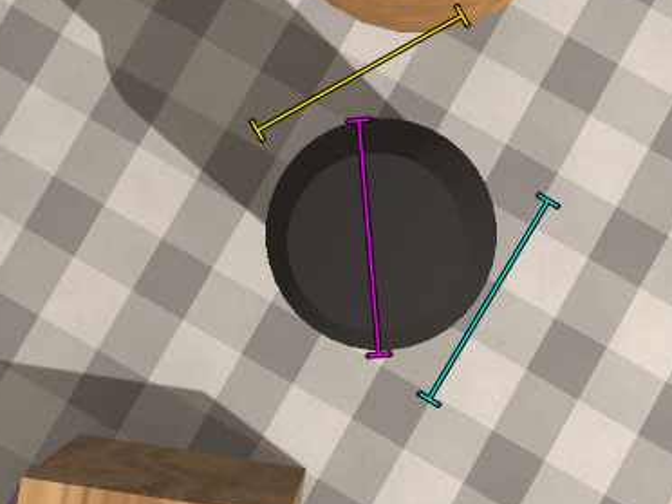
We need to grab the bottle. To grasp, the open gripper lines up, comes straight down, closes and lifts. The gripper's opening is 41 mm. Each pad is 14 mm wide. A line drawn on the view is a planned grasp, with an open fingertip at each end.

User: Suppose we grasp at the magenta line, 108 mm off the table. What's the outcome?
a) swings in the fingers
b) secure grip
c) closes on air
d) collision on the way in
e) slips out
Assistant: b
